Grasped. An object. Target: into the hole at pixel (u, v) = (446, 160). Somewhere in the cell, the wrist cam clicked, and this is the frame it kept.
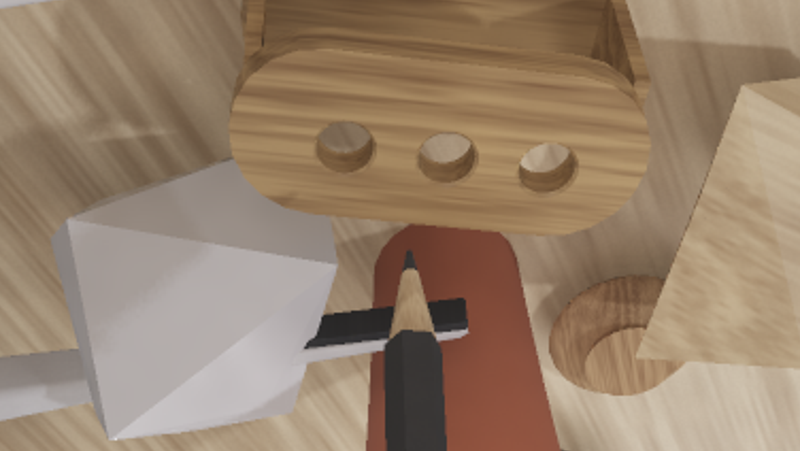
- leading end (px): (409, 251)
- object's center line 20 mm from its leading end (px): (412, 343)
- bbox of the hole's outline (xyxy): [418, 134, 475, 184]
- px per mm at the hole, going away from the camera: 4.7
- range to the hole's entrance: 23.0 cm
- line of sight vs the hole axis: 33°
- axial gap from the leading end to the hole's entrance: 25.3 mm
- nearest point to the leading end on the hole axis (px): (455, 244)
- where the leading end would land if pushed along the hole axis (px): (404, 167)
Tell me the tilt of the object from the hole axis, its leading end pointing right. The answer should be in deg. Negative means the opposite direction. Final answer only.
1
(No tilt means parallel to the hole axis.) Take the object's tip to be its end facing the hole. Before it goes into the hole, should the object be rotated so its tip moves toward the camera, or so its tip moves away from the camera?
It should be rotated so its tip moves away from the camera.
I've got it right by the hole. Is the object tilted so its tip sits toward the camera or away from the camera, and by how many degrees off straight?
Tip toward the camera, 10°
